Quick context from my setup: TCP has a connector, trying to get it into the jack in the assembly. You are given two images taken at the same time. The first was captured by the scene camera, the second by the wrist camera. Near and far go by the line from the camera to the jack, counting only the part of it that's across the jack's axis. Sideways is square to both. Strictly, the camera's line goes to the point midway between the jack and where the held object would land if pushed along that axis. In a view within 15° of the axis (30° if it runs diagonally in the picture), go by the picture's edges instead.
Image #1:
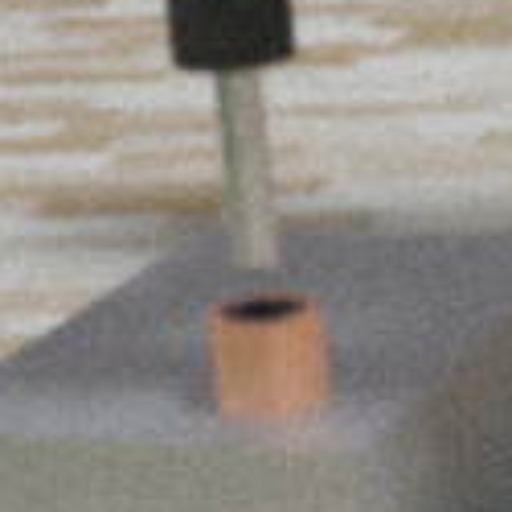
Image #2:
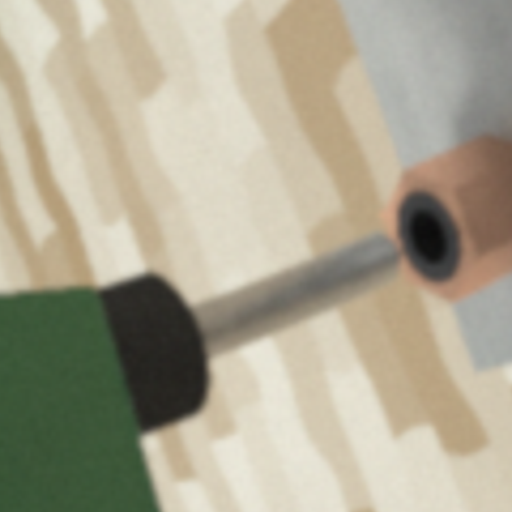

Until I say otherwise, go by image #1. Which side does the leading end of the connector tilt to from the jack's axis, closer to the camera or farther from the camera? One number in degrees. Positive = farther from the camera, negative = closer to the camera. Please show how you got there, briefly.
If it were straight, the connector would be seen about 74° from end-on
It's seen about 74° from end-on
Its back end leans 74 - 74 = 0°
=> 0
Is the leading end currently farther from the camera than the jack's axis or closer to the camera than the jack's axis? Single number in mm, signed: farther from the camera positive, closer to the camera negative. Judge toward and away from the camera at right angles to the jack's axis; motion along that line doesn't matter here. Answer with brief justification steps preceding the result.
Image #1: leading end at [258, 269], jack at [262, 310]
Image #2: leading end at [388, 254], jack at [428, 236]
Let g be the gap along the axis, d the offset away from image #1's camera, and s the offset to the right in image #1
s ≈ 0.0 mm
In image #1 it looks 3.5 mm out along the axis: 0.96 g + 0.29 d = 3.5
In image #2 it looks 3.0 mm out along the axis: 0.82 g - 0.52 d - 0.23 s = 3.0
Solving: g = 3.6 mm, d = 0.0 mm
=> 0.0
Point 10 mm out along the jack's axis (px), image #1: [249, 195]
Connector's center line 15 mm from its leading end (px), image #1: [238, 94]
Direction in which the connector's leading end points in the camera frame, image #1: [0.08, 0.96, 0.25]
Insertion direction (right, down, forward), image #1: [0.08, 0.96, 0.25]
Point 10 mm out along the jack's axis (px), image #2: [314, 286]
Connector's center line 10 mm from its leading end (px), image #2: [270, 305]
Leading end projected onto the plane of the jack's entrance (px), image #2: [428, 236]
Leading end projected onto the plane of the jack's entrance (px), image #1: [262, 310]
